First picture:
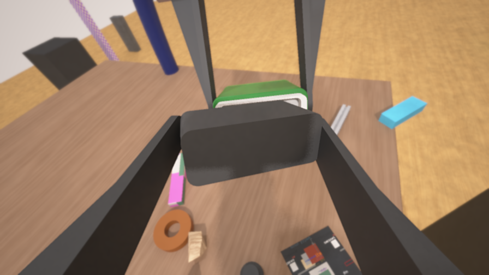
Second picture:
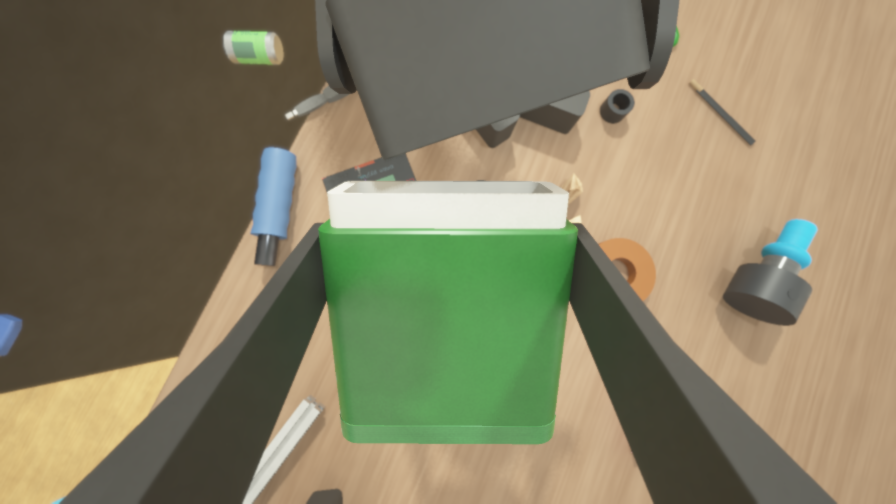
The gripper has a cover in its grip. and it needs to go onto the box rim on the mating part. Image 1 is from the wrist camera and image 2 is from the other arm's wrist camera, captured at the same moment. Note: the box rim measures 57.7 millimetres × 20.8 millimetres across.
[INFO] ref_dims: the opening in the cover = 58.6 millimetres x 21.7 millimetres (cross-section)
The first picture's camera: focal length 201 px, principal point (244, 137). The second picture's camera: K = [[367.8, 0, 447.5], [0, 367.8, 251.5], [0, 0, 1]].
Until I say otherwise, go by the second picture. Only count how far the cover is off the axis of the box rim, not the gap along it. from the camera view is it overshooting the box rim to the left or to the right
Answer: to the right
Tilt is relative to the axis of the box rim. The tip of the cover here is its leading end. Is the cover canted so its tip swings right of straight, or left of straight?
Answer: Right
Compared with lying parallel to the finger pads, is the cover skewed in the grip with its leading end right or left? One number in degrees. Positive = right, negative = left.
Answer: 18
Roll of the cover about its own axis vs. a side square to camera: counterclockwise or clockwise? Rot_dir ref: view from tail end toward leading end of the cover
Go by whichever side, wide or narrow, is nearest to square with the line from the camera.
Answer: Counterclockwise
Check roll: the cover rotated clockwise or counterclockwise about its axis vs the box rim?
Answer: Clockwise
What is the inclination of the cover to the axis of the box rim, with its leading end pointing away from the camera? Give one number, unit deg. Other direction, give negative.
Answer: 0
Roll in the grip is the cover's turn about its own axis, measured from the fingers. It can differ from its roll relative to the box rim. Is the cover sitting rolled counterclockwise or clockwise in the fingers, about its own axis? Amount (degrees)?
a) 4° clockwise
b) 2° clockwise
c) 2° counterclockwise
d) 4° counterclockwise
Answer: d
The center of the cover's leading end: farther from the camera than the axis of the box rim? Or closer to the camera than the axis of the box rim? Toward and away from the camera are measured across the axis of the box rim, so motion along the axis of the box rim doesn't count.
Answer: Farther
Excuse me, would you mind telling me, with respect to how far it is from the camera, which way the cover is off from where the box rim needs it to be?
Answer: Too far from the camera
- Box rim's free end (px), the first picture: (261, 115)
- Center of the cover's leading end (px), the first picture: (238, 126)
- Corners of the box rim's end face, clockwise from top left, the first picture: (214, 104), (306, 94), (306, 126), (219, 135)
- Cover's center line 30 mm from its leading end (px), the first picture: (256, 145)
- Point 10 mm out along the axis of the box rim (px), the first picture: (262, 120)
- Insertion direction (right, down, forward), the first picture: [0.02, -0.36, 0.93]
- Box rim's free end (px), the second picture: (448, 187)
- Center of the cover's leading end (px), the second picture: (505, 118)
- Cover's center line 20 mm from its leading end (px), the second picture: (482, 29)
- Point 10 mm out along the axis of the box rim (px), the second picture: (448, 146)
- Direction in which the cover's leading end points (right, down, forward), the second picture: [0.31, 0.90, 0.29]
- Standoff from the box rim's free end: 16.7 mm
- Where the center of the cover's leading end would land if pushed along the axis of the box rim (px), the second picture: (502, 187)
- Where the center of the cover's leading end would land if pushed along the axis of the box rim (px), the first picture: (239, 118)
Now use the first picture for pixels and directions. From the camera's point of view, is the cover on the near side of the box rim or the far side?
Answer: The far side.
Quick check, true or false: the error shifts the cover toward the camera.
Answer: False
